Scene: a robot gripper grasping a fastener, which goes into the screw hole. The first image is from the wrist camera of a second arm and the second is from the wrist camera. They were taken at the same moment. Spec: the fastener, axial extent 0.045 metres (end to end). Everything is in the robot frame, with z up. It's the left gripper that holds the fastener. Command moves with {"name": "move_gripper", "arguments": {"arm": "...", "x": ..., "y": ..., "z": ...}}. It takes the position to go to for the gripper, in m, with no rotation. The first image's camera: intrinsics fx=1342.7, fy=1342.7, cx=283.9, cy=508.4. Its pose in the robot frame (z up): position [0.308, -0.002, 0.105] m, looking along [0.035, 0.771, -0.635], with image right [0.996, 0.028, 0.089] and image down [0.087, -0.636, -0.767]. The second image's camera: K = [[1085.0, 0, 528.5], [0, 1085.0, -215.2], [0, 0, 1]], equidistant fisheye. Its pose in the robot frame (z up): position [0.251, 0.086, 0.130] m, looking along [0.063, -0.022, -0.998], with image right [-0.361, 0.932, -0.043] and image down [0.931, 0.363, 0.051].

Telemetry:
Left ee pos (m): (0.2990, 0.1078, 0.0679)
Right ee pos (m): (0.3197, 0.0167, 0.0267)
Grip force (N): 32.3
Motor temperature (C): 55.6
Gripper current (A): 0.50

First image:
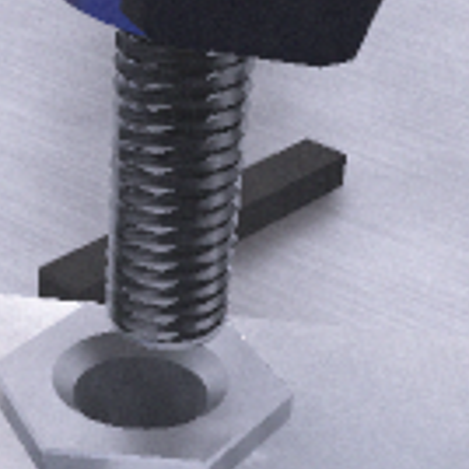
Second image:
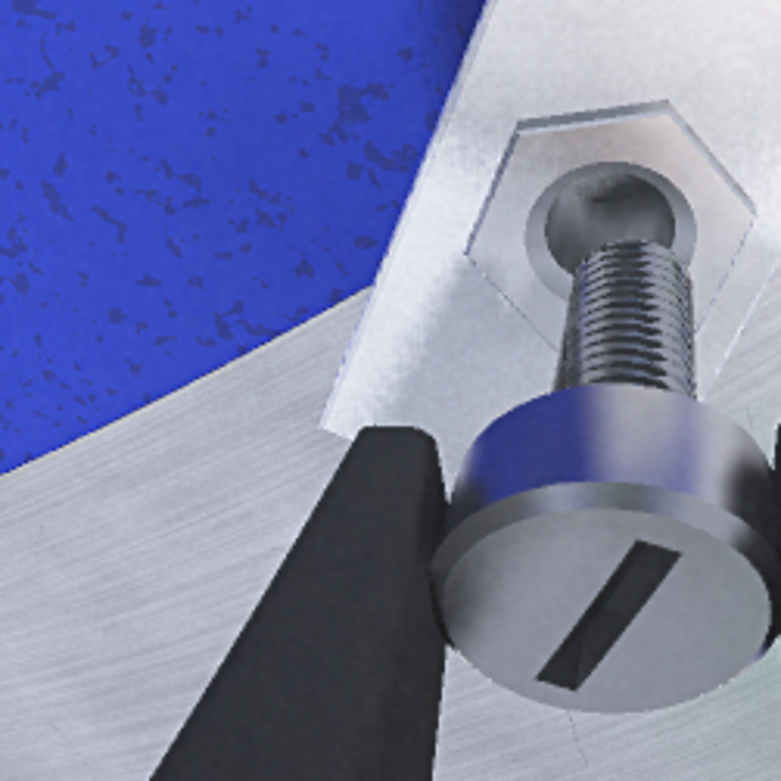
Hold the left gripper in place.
{"name": "move_gripper", "arguments": {"arm": "left", "x": 0.2990, "y": 0.1078, "z": 0.0679}}
